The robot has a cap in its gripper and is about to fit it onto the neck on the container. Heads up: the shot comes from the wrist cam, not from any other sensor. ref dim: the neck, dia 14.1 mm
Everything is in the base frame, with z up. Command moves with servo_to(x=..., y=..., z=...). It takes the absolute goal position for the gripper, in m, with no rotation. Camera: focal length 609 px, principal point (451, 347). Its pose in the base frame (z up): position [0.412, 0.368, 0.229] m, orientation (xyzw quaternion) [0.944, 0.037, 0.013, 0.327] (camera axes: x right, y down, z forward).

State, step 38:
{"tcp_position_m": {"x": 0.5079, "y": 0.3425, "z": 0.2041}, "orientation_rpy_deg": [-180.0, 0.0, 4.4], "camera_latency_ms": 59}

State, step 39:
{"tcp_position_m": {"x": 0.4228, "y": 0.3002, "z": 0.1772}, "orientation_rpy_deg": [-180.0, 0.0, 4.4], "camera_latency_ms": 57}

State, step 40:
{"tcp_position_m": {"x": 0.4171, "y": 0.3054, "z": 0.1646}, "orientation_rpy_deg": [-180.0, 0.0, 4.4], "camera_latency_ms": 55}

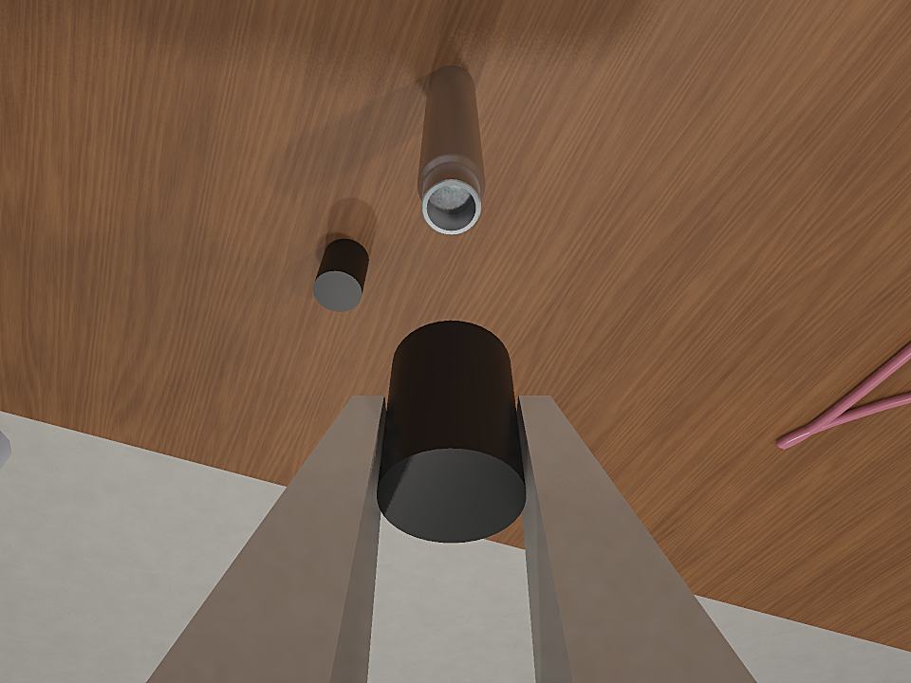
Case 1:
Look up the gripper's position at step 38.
{"x": 0.5079, "y": 0.3425, "z": 0.2041}
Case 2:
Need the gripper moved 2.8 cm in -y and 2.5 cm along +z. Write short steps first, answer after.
Now at {"x": 0.4171, "y": 0.3054, "z": 0.1646}
Move by {"x": 0.0000, "y": -0.0280, "z": 0.0250}
x: 0.4171 + 0.0000 = 0.4171
y: 0.3054 - 0.0280 = 0.2774
z: 0.1646 + 0.0250 = 0.1896
=> servo_to(x=0.4171, y=0.2774, z=0.1896)
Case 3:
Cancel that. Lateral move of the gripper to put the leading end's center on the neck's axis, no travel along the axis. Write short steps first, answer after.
Now at {"x": 0.4171, "y": 0.3054, "z": 0.1646}
Move by {"x": -0.0001, "y": 0.0009, "z": 0.0000}
x: 0.4171 - 0.0001 = 0.4170
y: 0.3054 + 0.0009 = 0.3063
z: 0.1646 + 0.0000 = 0.1646
=> servo_to(x=0.4170, y=0.3063, z=0.1646)
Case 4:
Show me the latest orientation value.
[-180.0, 0.0, 4.4]
